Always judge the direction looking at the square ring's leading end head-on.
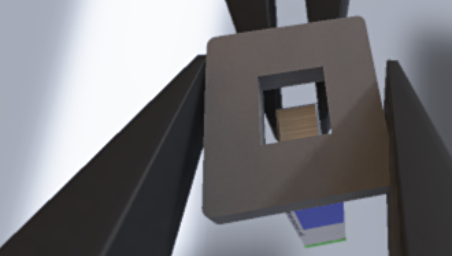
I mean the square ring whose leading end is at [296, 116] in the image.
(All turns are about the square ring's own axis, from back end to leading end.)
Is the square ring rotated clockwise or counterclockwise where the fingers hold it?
Clockwise
